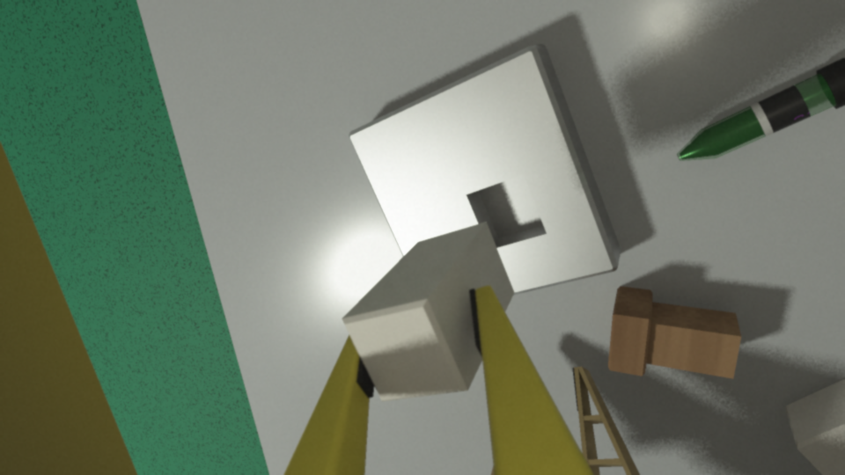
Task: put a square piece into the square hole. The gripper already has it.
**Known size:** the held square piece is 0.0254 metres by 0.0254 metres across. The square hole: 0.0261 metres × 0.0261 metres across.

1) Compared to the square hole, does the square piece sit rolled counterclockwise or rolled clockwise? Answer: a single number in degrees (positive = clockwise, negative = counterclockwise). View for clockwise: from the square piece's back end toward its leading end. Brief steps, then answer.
Across its leading end, its midline runs from (453, 233) to (479, 295)
Matched to the square hole, that would run from (452, 234) to (479, 295)
So it's rolled about 2° clockwise
Answer: 2
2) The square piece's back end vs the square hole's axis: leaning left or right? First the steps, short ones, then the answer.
Leading end at (466, 265)
50 mm back along its center line: (407, 347)
If it were straight, that would be at (402, 343)
The difference has a component of 5.1 px right
At about 3.74 px/mm, that's 5.1 / 3.74 = 1.4 mm
Its back end leans asin(1.4 / 50) = 2° that way, so its leading end points left
Answer: right
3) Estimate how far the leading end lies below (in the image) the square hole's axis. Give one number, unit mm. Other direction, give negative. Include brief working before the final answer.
Leading end at (466, 265), square hole at (505, 213)
Gap along the axis ≈ 51.6 mm
Pushed straight in, it lands at (506, 215)
Its miss has a component of 1.9 px down in the image
Scale that way ≈ 2.29 px/mm
Offset = 1.9 / 2.29 = 0.8 mm
Answer: 0.8
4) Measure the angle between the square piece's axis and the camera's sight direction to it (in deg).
31 degrees
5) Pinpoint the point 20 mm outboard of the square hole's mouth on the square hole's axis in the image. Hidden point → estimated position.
(492, 230)
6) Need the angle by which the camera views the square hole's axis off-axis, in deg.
24 degrees
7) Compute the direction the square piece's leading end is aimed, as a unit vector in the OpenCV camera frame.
[0.36, -0.37, 0.85]
